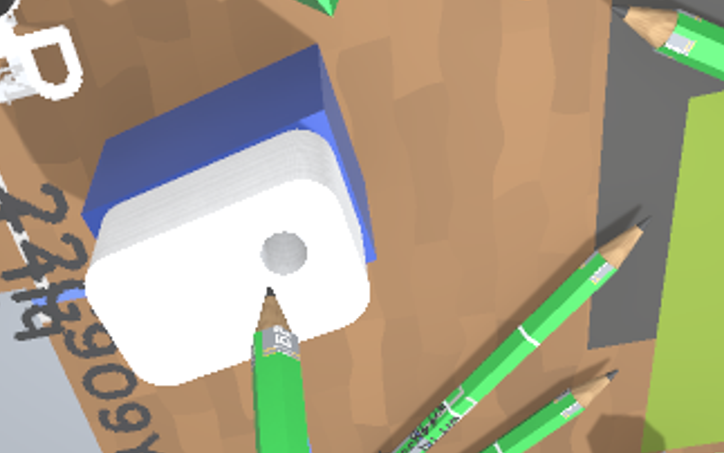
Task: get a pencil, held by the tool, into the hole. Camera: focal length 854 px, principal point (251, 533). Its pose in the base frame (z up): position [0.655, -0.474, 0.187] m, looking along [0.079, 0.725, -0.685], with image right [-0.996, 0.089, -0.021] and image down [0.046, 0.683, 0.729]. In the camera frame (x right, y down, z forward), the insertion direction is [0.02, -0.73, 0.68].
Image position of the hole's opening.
(284, 253)
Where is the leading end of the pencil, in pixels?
(269, 287)
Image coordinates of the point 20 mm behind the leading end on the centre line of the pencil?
(276, 370)
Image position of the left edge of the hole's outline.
(260, 254)
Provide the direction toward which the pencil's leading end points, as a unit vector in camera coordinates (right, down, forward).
[-0.04, -0.85, 0.53]
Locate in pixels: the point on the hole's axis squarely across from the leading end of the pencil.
(284, 298)
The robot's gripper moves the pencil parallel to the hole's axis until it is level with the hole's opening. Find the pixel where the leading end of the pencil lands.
(269, 243)
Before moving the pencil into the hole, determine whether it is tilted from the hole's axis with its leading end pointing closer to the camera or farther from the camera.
closer
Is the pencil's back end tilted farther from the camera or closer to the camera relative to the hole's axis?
farther
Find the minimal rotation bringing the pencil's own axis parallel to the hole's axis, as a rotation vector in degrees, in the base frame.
[12, 3, 0]
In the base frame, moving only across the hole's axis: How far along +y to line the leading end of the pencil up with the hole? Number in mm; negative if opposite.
+2
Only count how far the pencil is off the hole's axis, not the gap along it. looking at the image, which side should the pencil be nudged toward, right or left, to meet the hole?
right
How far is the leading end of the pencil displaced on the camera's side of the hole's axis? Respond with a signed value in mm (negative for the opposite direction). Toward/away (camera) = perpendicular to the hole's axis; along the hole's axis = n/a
+2
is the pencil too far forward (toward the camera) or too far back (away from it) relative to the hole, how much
too far forward, 2 mm
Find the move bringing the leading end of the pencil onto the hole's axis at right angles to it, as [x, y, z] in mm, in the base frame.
[-2.6, 2.4, 0.0]
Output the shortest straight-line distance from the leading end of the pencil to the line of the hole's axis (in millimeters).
4
